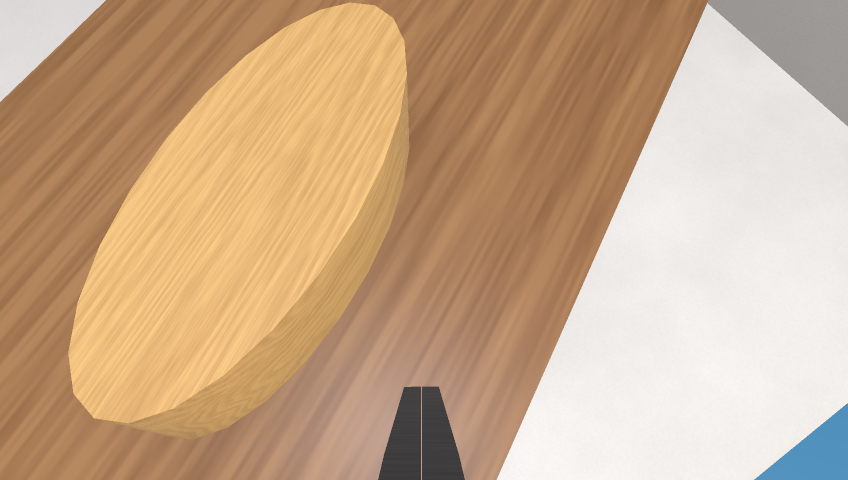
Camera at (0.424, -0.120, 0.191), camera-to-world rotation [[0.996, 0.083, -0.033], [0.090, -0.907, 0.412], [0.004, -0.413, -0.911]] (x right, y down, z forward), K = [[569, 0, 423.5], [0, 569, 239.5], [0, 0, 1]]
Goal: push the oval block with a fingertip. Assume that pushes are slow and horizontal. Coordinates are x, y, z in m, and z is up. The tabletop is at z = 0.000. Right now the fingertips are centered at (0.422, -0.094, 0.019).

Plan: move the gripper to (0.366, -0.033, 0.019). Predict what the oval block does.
It slides along with almost no turn.

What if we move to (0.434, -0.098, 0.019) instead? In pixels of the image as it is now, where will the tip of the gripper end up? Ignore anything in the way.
(461, 421)
